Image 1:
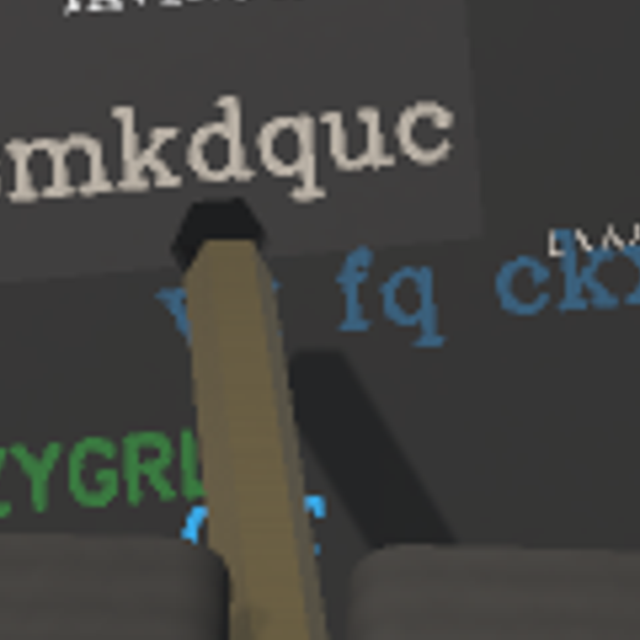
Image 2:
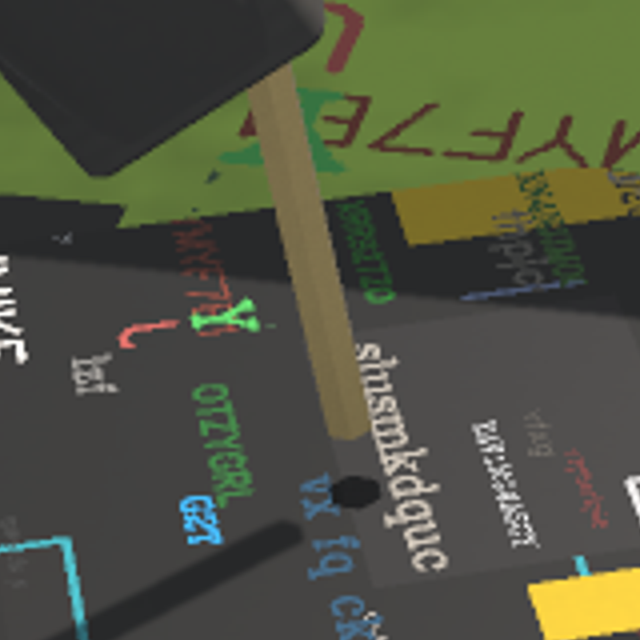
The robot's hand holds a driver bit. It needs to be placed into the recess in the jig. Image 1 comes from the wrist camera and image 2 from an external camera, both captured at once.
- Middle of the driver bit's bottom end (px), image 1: [227, 276]
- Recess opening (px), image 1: [220, 245]
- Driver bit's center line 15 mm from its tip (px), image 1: [248, 441]
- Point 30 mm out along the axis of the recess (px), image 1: [251, 454]
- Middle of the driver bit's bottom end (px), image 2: [350, 427]
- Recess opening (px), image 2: [355, 492]
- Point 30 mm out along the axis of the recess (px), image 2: [327, 67]
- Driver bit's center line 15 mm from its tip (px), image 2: [303, 225]
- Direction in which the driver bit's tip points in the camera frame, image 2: [0.15, 0.75, 0.65]
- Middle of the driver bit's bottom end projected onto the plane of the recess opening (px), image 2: [354, 493]
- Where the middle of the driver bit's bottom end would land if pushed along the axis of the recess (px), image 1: [223, 246]

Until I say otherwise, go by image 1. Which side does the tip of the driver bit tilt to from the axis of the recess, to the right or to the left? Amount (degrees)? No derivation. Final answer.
Left, 1 degree

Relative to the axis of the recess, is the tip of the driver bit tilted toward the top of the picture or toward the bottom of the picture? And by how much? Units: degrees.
Up, 7 degrees

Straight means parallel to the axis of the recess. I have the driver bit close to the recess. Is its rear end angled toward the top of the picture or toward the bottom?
Bottom

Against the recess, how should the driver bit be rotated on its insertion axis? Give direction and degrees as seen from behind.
Anticlockwise 6°

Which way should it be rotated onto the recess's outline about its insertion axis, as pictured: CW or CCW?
CCW

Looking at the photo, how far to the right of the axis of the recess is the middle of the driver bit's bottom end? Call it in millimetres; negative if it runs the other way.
+0.1
